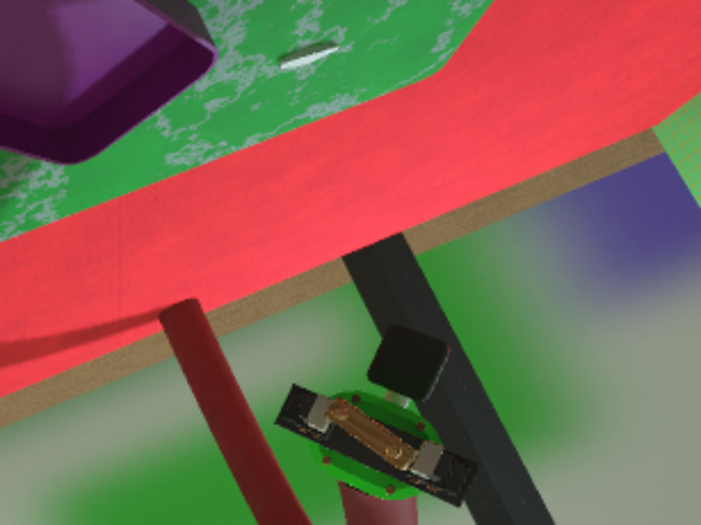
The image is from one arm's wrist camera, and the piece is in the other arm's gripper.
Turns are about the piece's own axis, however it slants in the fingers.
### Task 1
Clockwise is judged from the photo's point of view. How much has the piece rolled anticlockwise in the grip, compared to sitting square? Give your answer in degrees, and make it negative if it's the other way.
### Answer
-13
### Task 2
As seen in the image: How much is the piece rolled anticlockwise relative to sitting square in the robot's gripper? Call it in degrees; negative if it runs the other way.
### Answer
-13
